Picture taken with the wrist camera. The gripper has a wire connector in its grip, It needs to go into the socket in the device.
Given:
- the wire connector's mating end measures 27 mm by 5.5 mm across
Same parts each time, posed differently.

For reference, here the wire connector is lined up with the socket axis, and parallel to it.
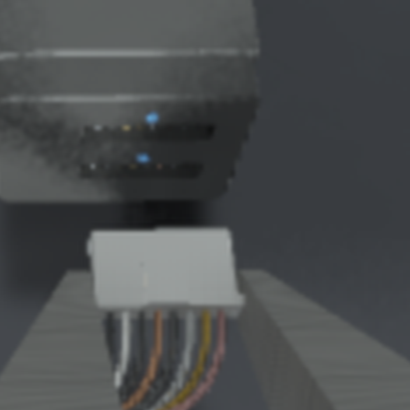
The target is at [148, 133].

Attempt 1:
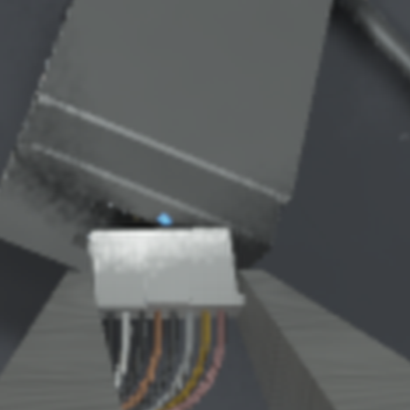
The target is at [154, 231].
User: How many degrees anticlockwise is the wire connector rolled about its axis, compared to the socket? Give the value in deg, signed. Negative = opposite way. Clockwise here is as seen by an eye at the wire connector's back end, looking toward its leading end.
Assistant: 14

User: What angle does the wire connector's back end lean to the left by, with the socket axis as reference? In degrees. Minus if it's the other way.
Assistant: -18

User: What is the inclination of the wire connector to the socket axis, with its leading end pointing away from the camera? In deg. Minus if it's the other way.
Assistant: -2

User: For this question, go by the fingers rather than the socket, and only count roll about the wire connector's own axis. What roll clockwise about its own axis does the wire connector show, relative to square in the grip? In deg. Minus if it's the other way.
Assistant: 0
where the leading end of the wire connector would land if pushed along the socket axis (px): [163, 218]

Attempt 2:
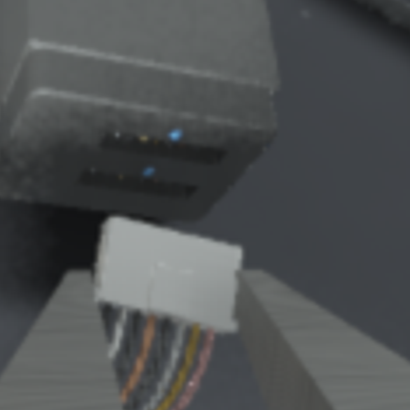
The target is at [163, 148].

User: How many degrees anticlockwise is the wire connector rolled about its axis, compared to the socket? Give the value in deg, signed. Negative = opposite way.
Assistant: 2

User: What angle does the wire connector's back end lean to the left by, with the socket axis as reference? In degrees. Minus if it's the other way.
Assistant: 15

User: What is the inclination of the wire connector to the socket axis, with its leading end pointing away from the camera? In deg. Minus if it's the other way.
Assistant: -12

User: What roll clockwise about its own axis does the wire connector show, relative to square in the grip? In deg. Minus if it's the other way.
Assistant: 12
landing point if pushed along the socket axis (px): [163, 138]

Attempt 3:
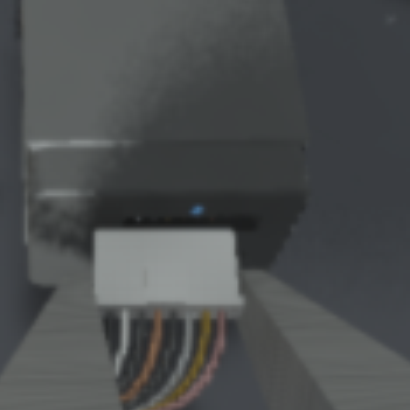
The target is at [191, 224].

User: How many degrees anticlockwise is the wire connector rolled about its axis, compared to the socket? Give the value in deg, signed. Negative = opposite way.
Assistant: 4

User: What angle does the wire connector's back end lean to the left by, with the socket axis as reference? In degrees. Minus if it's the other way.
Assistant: 3

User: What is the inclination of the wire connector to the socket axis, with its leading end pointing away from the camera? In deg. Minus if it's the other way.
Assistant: 1

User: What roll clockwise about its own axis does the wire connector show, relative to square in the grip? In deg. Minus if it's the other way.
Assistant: -4
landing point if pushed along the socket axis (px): [161, 222]

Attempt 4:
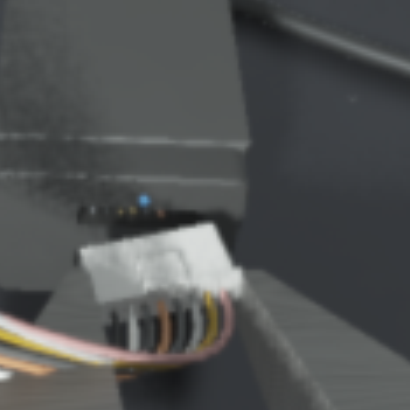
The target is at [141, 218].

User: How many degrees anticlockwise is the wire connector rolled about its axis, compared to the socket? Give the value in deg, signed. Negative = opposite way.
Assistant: 7

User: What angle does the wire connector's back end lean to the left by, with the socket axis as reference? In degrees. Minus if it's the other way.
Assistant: -12

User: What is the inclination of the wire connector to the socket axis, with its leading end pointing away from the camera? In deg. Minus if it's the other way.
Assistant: 8

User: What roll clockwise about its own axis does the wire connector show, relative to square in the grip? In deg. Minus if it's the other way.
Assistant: -7
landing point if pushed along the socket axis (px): [145, 198]

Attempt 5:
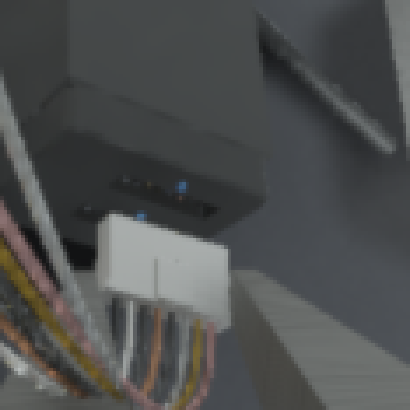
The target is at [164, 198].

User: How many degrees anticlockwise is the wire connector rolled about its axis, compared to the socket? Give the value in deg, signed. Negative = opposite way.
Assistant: 6

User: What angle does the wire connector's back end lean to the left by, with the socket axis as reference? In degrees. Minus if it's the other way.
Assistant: 3

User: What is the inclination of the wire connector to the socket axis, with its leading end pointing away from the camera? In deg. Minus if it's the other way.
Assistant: 2

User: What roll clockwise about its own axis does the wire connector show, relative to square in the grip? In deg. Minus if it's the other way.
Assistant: 25
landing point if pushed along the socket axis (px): [158, 164]

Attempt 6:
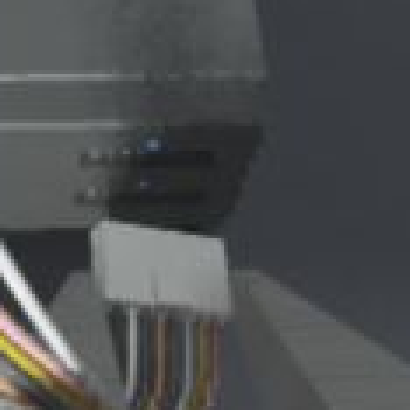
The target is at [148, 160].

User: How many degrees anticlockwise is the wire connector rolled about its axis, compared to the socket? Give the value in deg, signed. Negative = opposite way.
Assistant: -22

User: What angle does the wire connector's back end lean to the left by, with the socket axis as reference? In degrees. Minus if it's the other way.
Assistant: -1

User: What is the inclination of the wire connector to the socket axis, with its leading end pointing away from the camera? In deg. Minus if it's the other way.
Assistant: -2

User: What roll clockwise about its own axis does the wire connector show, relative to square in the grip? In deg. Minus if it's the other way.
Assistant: 22
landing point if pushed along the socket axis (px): [151, 175]

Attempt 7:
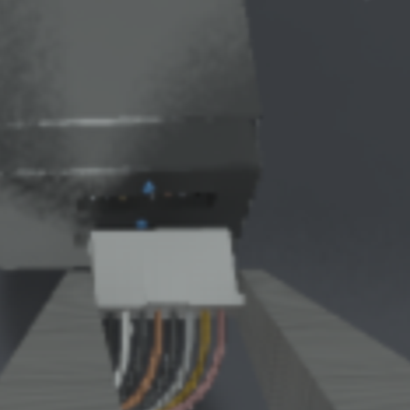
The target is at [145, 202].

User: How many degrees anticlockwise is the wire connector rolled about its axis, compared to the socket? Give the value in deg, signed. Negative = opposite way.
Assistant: -2

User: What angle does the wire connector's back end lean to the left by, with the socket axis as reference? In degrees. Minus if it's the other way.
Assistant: 0

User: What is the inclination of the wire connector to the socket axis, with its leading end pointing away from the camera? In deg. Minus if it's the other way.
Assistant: 0

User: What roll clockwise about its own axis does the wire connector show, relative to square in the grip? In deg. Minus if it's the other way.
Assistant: 0
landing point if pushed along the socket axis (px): [155, 208]
